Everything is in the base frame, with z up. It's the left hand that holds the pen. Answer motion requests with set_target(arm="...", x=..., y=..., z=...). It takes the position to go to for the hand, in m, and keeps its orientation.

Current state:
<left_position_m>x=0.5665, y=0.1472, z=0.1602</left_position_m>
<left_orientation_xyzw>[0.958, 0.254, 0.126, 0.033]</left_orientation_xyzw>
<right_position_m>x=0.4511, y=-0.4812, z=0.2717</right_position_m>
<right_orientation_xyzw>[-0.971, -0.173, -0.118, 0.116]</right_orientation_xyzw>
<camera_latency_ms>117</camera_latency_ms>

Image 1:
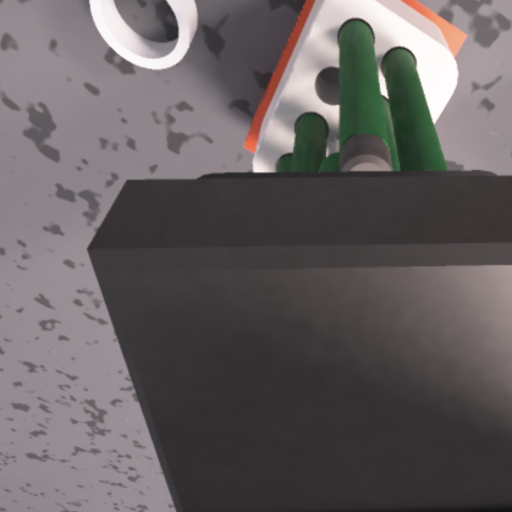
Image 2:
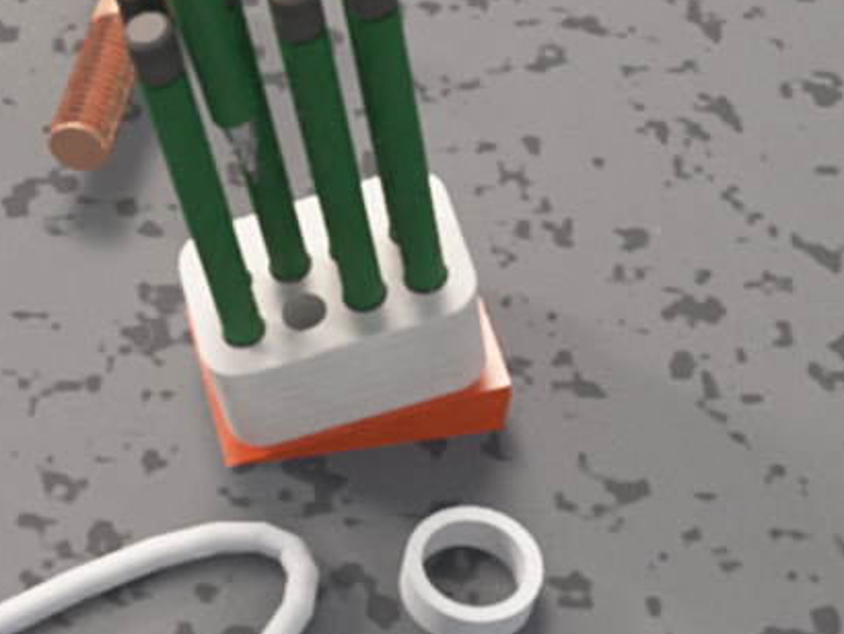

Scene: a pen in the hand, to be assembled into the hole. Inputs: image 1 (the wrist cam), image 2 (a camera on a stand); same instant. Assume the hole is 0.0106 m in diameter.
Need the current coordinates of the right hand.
x=0.4511, y=-0.4812, z=0.2717
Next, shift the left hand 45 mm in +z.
set_target(arm="left", x=0.5665, y=0.1472, z=0.2052)
